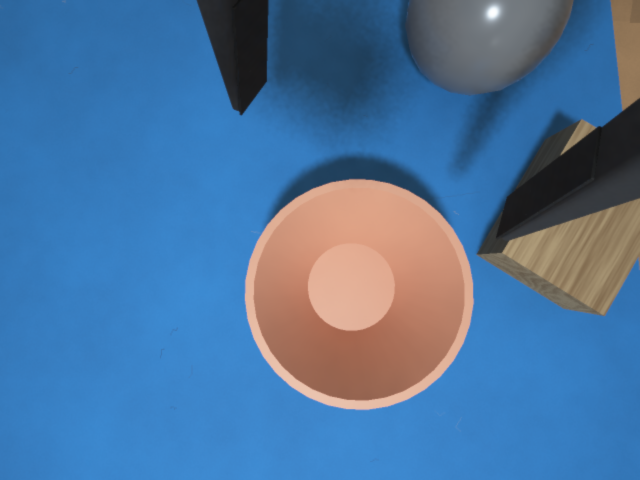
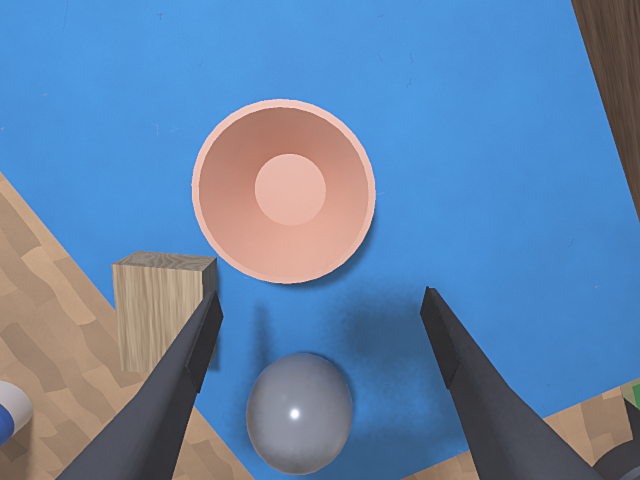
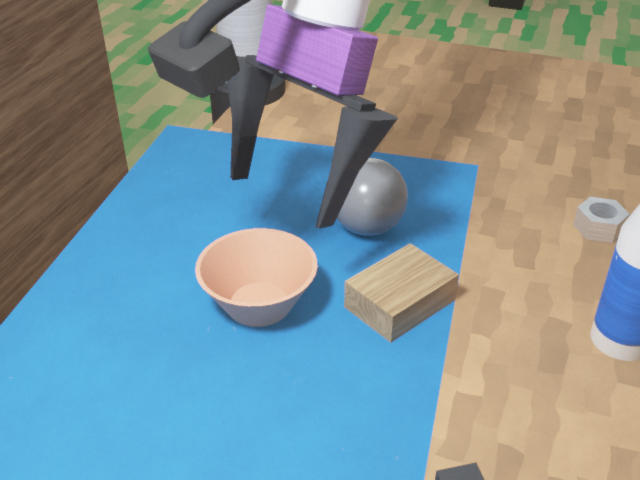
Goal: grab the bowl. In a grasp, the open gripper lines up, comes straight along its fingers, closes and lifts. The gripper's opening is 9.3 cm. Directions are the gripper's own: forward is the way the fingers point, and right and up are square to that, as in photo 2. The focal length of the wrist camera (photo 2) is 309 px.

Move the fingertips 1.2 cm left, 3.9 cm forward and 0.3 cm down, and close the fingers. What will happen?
It slips out as the fingers close.

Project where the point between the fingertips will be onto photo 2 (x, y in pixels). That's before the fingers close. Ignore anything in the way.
[299, 255]

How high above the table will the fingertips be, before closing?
3.1 cm

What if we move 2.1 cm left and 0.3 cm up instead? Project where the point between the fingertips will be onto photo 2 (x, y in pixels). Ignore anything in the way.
[275, 297]

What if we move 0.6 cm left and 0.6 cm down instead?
[309, 310]

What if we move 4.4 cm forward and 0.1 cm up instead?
[320, 243]

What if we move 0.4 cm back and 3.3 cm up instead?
[320, 249]
